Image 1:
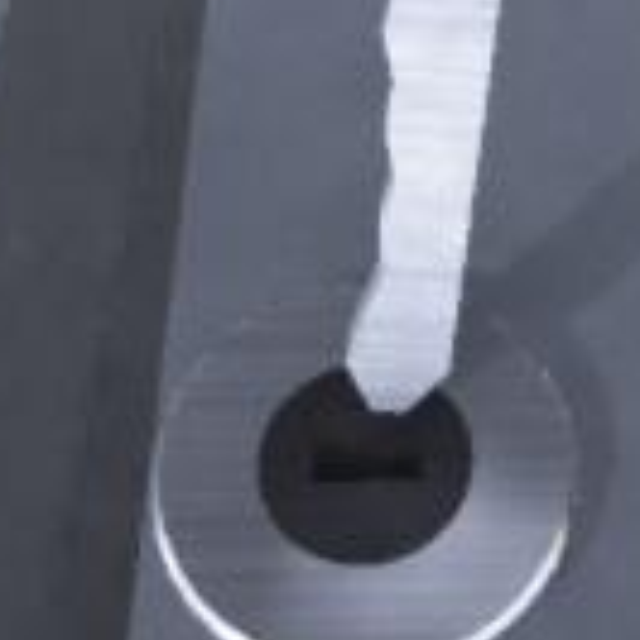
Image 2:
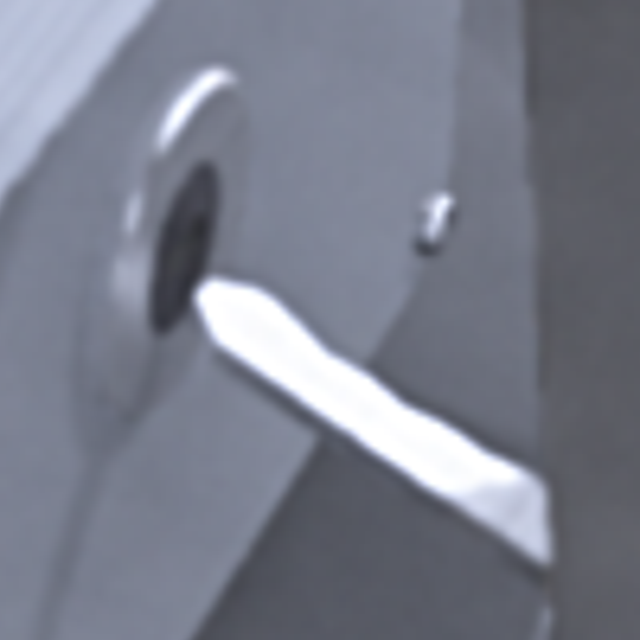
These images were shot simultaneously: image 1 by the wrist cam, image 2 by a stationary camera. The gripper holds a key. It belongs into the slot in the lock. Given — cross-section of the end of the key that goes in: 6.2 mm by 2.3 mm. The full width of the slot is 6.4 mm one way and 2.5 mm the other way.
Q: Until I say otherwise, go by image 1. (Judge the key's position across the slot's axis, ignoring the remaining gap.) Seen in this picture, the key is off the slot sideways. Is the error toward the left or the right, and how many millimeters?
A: Toward the right, 1.5 mm
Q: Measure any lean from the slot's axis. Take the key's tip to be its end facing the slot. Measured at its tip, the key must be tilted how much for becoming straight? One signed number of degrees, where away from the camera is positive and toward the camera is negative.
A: +18°
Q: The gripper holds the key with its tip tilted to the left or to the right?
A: The tip is tilted to the left.
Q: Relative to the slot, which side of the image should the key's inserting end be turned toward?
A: Right
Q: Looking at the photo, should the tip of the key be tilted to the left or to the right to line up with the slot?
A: To the right.
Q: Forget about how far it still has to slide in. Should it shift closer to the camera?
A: Yes
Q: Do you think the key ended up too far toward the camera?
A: No
